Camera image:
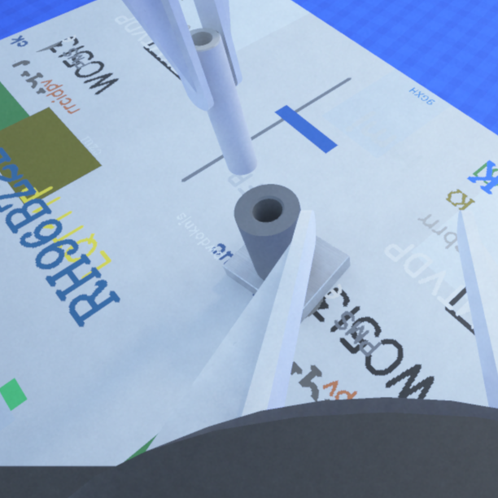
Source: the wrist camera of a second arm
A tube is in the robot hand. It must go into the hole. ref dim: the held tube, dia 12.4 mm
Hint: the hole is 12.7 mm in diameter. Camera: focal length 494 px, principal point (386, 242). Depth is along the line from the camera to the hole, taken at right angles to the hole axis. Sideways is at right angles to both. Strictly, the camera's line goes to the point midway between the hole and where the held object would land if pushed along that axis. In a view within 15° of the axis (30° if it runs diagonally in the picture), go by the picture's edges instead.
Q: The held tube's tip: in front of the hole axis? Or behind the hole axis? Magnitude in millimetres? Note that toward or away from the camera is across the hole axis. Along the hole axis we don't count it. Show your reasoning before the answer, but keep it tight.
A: Lower end at (242, 164), hole at (267, 209)
Gap along the axis ≈ 10.6 mm
Pushed straight in, it lands at (248, 180)
Its miss has a component of 32.7 px away from the viewer
Scale that way ≈ 1.79 px/mm
Offset = 32.7 / 1.79 = 18.3 mm
=> 18.3 mm behind
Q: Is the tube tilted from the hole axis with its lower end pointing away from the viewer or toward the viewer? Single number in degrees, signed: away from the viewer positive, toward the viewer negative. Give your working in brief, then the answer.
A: Lower end at (242, 164)
50 mm back along its center line: (208, 62)
If it were straight, that would be at (208, 62)
The difference has a component of 0.0 px toward the viewer
At about 1.87 px/mm, that's 0.0 / 1.87 = 0.0 mm
Its top leans asin(0.0 / 50) = 0° that way
=> 0
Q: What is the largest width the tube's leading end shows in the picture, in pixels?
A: 30
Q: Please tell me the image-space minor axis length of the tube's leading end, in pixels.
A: 22
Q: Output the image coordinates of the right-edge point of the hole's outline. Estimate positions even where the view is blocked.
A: (281, 204)
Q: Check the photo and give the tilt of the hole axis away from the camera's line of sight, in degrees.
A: 39
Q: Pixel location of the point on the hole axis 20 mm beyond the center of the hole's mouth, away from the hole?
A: (257, 177)
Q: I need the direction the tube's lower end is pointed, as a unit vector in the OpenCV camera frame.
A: [-0.02, 0.55, 0.84]
